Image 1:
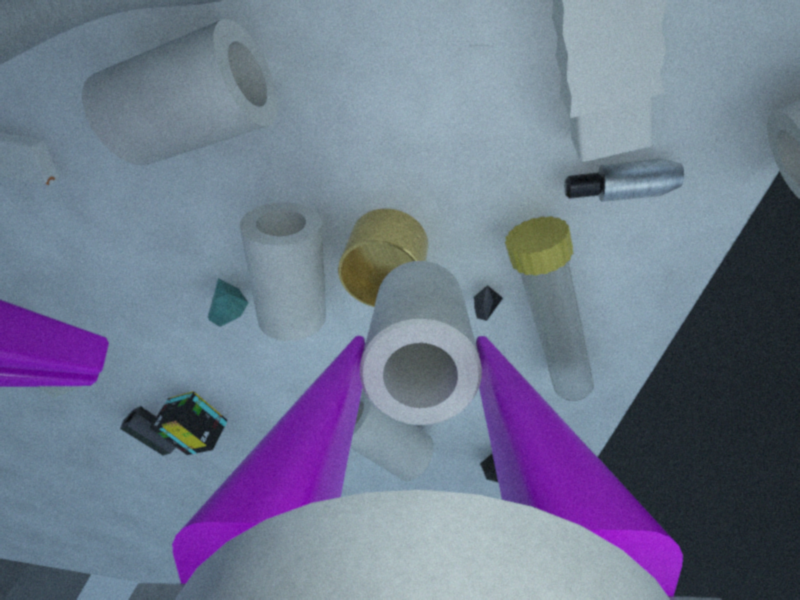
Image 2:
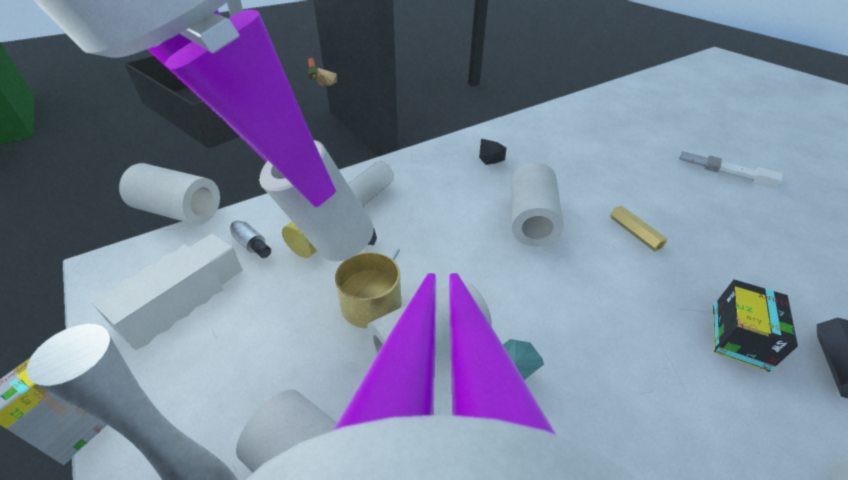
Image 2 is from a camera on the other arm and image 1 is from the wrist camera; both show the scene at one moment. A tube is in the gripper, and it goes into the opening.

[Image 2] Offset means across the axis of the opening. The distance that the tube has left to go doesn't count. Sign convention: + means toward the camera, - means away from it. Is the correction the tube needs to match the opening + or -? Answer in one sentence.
The correction is +.
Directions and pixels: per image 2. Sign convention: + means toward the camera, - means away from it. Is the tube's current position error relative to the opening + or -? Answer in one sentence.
The error is -.
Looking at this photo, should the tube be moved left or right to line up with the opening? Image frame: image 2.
It should be moved right.
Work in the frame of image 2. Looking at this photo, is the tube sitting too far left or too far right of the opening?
It's sitting too far left.
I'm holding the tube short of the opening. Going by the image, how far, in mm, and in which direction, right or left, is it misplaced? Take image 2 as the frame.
9.8 mm, left
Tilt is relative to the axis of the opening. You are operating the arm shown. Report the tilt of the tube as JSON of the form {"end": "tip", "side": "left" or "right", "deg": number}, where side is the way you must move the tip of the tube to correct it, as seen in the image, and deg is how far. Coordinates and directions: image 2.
{"end": "tip", "side": "left", "deg": 20}
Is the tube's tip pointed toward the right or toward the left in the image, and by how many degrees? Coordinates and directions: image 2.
Toward the right, 20°
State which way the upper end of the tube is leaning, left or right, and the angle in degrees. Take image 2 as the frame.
Left, 20 degrees
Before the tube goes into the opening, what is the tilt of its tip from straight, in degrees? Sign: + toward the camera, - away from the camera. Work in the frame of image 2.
-4°
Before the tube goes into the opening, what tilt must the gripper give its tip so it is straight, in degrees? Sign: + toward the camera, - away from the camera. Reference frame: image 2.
+4°
